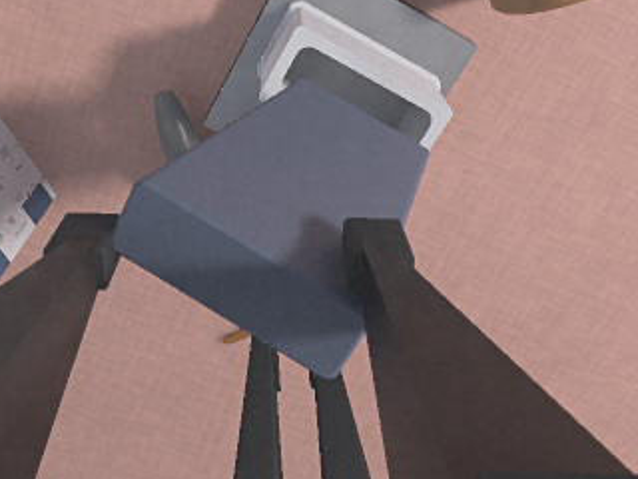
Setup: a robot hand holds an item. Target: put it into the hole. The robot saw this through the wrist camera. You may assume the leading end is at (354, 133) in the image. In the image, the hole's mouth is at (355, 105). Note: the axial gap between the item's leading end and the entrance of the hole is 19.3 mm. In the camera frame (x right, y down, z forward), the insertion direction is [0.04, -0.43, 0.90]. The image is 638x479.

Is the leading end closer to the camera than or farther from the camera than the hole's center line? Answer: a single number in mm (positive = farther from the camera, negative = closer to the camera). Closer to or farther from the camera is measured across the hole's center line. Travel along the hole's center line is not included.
3.2
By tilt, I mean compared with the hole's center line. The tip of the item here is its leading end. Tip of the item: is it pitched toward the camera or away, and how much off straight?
Away, 9°
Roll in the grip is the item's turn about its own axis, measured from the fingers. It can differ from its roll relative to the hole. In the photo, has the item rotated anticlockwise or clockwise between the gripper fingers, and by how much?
It has rotated 27° clockwise between the fingers.
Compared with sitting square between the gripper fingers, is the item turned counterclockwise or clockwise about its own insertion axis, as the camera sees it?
Clockwise
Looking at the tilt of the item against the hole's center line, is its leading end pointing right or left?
Right
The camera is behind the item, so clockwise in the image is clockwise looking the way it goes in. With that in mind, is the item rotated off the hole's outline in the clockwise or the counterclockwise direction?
It's rotated off in the counterclockwise direction.
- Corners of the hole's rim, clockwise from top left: (303, 41), (437, 116), (405, 165), (274, 94)
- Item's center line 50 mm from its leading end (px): (323, 172)
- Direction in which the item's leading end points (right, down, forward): [0.27, -0.32, 0.91]
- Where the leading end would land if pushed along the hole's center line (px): (350, 116)
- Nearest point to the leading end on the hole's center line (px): (360, 122)
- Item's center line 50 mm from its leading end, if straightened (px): (368, 192)
